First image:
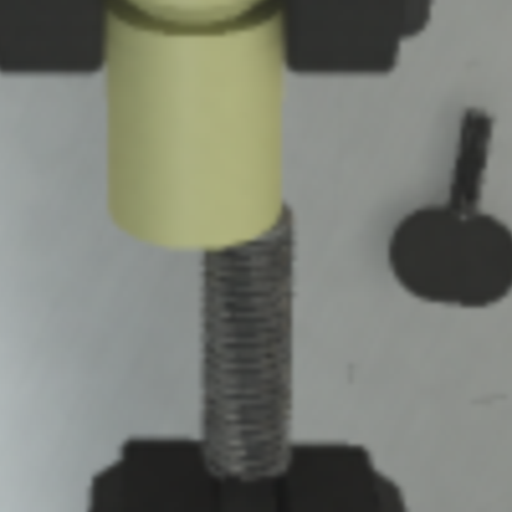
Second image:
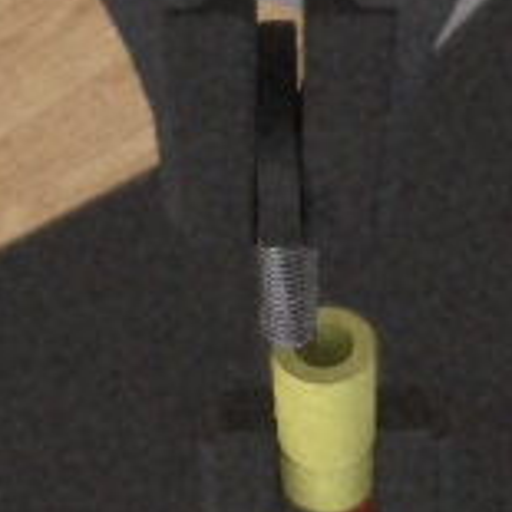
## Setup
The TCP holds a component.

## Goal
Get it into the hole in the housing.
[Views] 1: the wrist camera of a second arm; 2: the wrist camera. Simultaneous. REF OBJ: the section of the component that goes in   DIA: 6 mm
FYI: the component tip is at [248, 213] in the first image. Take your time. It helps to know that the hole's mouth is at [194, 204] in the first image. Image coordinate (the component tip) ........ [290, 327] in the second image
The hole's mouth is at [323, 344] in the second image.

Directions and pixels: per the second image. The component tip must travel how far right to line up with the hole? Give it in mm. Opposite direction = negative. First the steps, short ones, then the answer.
Leading end at [290, 327], hole at [323, 344]
Gap along the axis ≈ 1.4 mm
Pushed straight in, it lands at [290, 336]
Its miss has a component of 32.5 px left
Scale that way ≈ 9.42 px/mm
Offset = 32.5 / 9.42 = 3.5 mm
Answer: 3.5
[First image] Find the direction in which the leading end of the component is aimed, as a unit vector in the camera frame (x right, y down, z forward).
[0.00, -0.93, -0.37]
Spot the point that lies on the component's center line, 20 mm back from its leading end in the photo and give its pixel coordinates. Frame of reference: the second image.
[283, 186]
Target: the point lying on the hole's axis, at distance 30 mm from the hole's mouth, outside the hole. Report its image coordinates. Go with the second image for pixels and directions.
[317, 124]
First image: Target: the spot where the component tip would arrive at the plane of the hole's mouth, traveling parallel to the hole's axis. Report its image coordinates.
[248, 194]
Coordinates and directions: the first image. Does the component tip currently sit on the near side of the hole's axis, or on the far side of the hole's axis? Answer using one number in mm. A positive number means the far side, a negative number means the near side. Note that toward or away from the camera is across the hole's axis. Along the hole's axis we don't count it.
1.3
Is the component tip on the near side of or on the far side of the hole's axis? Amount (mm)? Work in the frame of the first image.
far side, 1.3 mm
